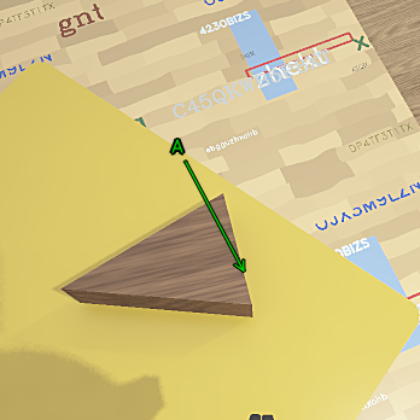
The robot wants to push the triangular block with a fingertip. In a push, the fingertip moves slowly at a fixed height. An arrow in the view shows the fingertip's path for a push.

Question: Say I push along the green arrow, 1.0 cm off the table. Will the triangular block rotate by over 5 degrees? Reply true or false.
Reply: true
